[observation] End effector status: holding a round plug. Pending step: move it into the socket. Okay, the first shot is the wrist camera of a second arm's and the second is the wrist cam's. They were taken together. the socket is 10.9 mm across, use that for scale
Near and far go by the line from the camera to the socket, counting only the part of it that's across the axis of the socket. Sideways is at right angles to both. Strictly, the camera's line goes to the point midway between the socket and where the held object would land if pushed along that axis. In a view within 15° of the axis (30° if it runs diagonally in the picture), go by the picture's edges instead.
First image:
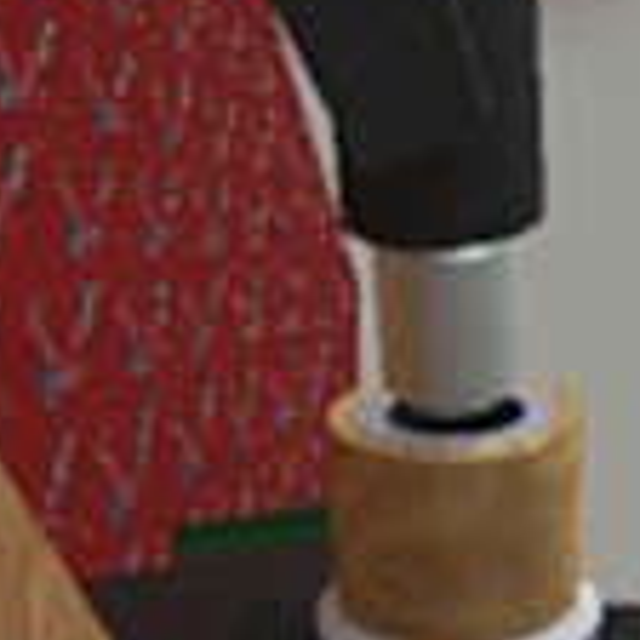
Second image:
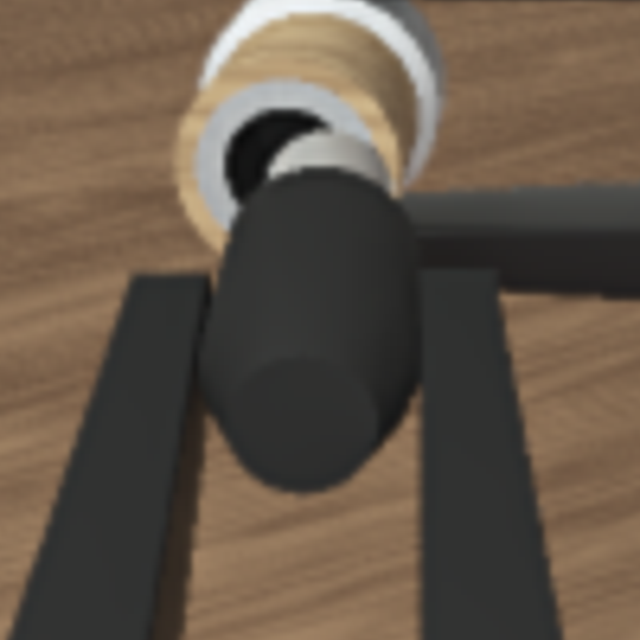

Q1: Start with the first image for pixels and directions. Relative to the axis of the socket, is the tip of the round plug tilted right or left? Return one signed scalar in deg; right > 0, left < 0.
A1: +2

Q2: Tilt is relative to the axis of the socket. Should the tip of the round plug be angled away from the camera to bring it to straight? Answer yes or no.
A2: no

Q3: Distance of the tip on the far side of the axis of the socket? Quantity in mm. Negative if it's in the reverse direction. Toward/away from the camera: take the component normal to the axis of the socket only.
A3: -4

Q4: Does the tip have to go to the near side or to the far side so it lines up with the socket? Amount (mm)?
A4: far side, 4 mm
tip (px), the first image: [454, 393]
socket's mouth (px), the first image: [455, 411]
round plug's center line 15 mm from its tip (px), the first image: [442, 201]
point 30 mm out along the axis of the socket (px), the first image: [449, 17]
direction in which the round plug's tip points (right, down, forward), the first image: [0.03, 0.92, 0.38]
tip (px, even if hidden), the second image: [330, 183]
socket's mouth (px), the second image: [287, 169]
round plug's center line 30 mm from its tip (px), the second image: [309, 360]
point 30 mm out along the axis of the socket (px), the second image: [209, 321]
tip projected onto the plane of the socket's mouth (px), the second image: [335, 170]
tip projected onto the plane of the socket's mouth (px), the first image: [454, 431]

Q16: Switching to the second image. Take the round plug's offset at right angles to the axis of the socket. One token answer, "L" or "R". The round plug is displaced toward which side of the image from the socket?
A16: R

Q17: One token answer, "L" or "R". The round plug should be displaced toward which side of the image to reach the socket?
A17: L
